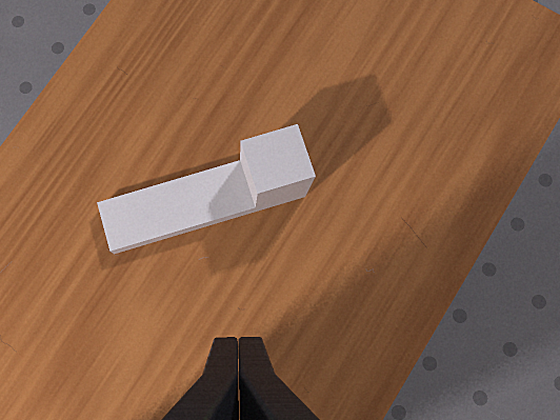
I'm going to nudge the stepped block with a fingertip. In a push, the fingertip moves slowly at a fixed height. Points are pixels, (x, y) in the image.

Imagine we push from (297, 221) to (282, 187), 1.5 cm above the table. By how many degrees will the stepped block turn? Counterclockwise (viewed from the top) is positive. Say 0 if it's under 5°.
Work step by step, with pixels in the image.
In the image, it goes mostly up.
The center of mass is at (233, 186).
The push's line passes right of the center of mass.
Pushing up, right of the center of mass, turns it counterclockwise.
Answer: 14
